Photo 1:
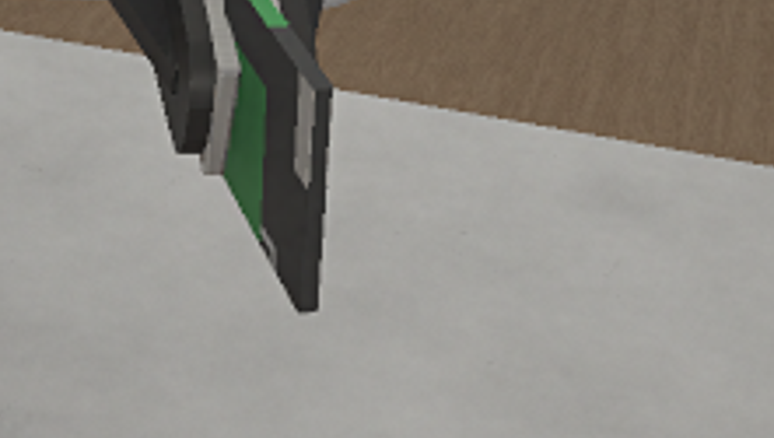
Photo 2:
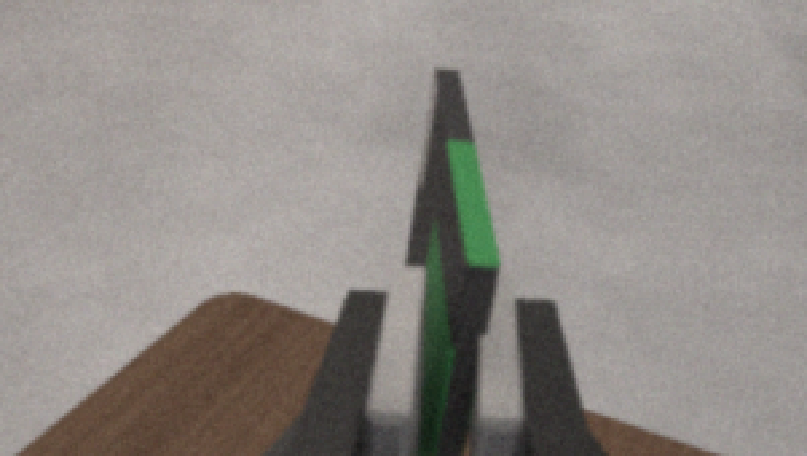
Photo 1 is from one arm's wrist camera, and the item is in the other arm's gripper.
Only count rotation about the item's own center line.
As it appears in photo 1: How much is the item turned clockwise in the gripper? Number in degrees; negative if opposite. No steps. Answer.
-6
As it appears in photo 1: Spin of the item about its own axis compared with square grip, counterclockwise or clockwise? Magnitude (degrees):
counterclockwise, 6 degrees
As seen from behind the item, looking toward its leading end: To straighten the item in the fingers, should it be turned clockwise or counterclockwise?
counterclockwise
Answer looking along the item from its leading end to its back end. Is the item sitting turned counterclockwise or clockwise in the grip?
counterclockwise
